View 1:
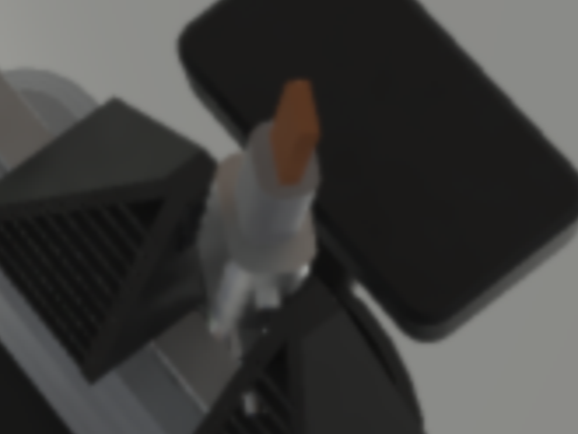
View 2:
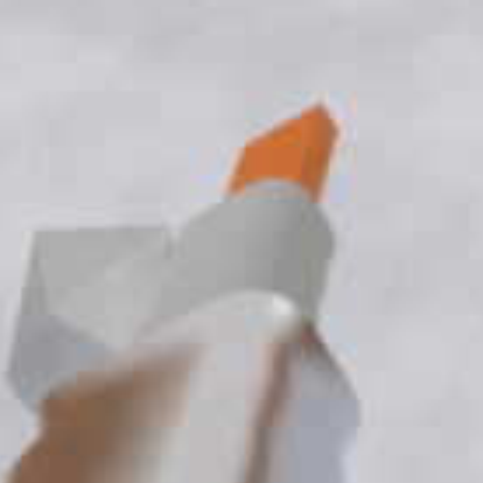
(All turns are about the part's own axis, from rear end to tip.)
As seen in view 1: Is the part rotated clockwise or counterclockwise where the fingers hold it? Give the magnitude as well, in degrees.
clockwise, 30°
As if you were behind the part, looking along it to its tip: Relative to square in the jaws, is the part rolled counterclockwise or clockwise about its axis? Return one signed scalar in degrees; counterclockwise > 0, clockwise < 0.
+30
